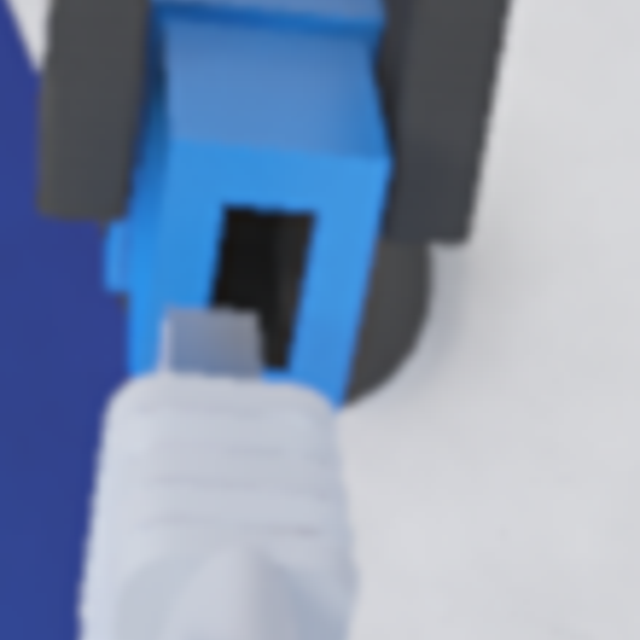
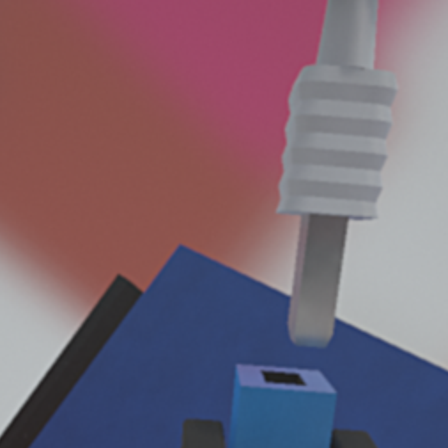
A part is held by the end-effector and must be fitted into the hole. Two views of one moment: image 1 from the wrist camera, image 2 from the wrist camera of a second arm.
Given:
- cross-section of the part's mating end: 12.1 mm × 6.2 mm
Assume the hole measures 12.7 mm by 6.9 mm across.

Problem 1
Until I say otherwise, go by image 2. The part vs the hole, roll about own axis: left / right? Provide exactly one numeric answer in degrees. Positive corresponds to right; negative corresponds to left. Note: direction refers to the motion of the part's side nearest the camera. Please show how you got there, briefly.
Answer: Across its tip, its midline runs from (293, 341) to (321, 343)
Matched to the hole, that would run from (293, 341) to (321, 343)
So it's rolled about 0°
=> 0
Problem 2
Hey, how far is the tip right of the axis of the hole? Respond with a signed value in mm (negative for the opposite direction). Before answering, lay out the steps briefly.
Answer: Tip at (307, 342), hole at (282, 377)
Gap along the axis ≈ 5.7 mm
Pushed straight in, it lands at (303, 375)
Its miss has a component of 19.9 px right
Scale that way ≈ 5.8 px/mm
Offset = 19.9 / 5.8 = 3.4 mm
=> 3.4
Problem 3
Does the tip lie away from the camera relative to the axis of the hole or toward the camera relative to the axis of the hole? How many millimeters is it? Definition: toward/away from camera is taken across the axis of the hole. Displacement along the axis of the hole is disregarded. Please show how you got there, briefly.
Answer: Image 2: tip at (307, 342), hole at (282, 377)
Image 1: tip at (197, 372), hole at (256, 289)
Let g be the gap along the axis, d the offset away from image 2's camera, and s the offset to the right in image 2
s ≈ 3.4 mm
In image 2 it looks 6.3 mm out along the axis: 0.99 g + 0.16 d = 6.3
In image 1 it looks 5.1 mm out along the axis: 0.45 g + 0.83 d - 0.33 s = 5.1
Solving: g = 5.6 mm, d = 4.4 mm
=> Away, 4.4 mm
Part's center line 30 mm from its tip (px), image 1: (212, 606)
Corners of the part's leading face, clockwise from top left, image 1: (172, 306), (242, 313), (222, 434), (154, 428)
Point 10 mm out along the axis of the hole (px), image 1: (264, 356)
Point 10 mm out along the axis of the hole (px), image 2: (290, 317)
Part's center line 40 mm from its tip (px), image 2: (341, 81)
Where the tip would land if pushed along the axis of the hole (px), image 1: (195, 333)
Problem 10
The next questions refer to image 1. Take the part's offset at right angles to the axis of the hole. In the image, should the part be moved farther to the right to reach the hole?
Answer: Yes
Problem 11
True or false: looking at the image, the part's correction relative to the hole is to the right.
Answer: True
